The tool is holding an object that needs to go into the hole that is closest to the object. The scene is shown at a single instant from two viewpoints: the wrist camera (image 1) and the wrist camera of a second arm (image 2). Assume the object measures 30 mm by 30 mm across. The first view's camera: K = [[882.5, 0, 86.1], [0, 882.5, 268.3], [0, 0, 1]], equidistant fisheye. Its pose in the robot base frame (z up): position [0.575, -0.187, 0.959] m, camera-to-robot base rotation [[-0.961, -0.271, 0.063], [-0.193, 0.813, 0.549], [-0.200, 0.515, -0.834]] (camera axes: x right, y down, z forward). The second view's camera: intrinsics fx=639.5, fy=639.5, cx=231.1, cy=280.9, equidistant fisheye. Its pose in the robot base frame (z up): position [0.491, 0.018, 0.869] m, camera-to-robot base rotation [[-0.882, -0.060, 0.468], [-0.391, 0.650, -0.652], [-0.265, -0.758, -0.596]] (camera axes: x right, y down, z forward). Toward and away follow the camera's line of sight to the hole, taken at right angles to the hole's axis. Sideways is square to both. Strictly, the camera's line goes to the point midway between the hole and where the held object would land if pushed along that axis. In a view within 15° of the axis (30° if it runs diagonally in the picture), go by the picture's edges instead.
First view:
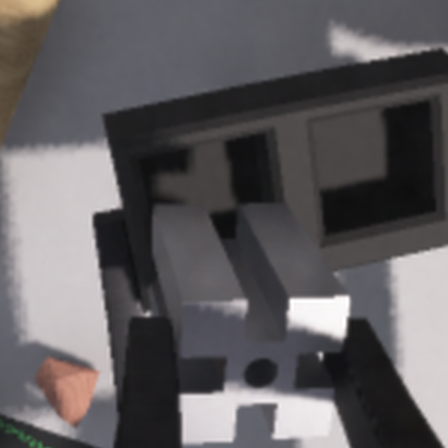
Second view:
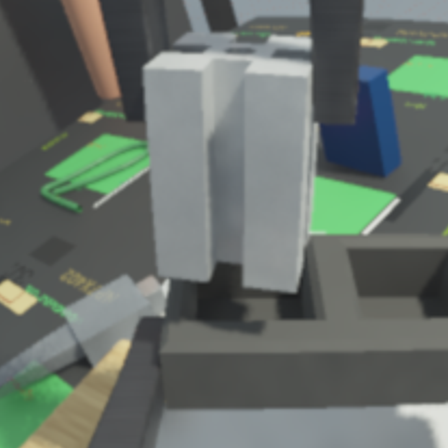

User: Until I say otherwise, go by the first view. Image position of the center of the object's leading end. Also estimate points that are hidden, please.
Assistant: [217, 265]
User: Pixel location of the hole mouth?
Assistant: [213, 206]
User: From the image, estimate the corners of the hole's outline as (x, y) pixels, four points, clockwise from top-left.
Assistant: [139, 161], [267, 134], [282, 249], [162, 275]
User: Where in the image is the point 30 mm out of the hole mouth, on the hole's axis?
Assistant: [239, 266]
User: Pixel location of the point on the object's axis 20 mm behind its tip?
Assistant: [233, 306]
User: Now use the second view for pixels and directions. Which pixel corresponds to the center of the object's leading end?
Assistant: [239, 247]
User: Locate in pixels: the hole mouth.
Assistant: [251, 275]
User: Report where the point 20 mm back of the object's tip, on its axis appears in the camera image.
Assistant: [240, 168]
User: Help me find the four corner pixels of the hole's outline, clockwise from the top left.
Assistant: [194, 242], [305, 241], [317, 314], [188, 315]
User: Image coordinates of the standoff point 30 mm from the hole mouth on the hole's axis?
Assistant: [252, 171]
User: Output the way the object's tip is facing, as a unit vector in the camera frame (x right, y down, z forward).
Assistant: [0.00, 0.82, 0.57]
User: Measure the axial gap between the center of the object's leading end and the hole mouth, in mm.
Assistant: 14
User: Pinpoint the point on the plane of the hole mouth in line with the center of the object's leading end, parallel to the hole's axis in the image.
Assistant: [239, 295]
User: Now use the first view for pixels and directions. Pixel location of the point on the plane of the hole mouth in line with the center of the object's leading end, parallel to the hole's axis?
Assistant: [206, 238]
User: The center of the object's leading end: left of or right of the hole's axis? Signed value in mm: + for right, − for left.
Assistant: -4
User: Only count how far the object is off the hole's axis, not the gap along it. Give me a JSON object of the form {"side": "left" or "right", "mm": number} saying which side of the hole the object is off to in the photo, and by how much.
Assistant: {"side": "left", "mm": 4}
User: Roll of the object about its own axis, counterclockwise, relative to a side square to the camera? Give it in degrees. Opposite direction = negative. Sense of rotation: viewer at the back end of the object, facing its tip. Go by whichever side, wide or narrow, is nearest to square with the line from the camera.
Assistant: -24
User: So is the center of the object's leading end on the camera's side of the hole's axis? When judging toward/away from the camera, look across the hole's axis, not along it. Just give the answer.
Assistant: no
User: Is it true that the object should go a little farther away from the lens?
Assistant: No
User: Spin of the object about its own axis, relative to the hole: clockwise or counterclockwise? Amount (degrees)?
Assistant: 12° clockwise
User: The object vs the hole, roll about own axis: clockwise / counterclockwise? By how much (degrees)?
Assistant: 12° clockwise
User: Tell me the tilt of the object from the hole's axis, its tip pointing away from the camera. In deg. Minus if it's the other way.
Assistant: 3
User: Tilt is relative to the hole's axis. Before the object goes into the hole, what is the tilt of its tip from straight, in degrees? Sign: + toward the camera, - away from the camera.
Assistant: -3°
